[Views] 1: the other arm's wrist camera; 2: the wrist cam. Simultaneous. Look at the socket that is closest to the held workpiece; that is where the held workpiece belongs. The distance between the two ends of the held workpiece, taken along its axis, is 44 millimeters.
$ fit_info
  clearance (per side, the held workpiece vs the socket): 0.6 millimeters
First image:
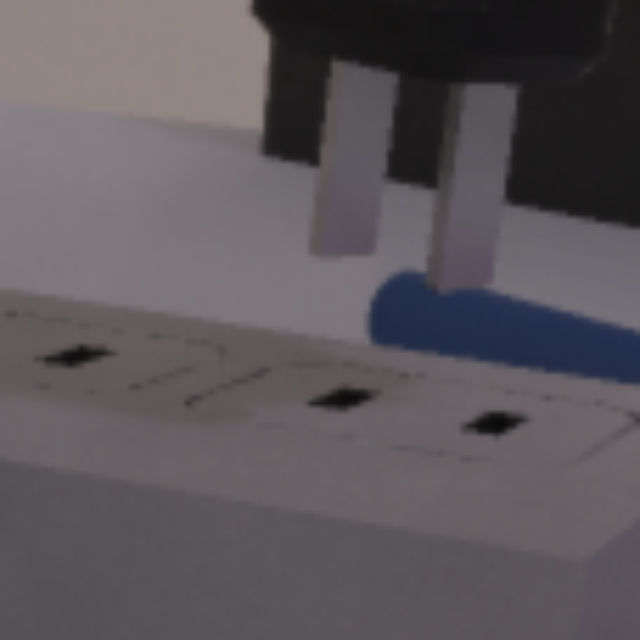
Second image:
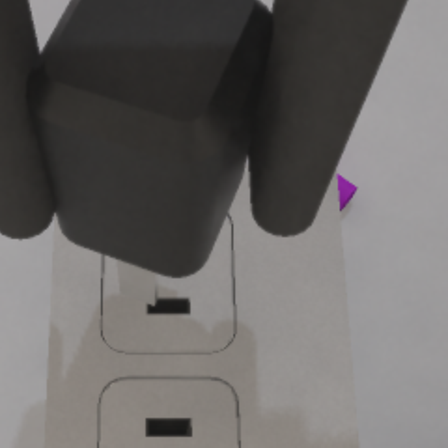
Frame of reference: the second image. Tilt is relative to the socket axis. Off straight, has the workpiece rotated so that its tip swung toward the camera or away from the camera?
Toward the camera
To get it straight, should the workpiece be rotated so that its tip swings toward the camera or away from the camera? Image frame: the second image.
Away from the camera
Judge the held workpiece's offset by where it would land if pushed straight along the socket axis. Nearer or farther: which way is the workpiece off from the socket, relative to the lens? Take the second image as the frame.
Nearer
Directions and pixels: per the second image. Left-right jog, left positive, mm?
-3 mm
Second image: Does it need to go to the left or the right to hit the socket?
right
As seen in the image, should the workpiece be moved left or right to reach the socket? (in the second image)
Right
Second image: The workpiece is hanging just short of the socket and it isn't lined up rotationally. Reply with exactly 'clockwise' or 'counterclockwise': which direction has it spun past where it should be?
clockwise
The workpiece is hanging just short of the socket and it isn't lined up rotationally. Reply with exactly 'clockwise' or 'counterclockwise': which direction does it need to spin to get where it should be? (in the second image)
counterclockwise
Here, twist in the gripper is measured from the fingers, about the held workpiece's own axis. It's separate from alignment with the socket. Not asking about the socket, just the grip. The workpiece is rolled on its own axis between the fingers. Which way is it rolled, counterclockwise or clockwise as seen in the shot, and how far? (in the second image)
Clockwise, 22°
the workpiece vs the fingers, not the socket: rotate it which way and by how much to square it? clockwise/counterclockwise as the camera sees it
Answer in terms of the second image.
counterclockwise, 22°
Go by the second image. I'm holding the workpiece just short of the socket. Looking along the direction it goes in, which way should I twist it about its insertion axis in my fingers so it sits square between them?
Counterclockwise
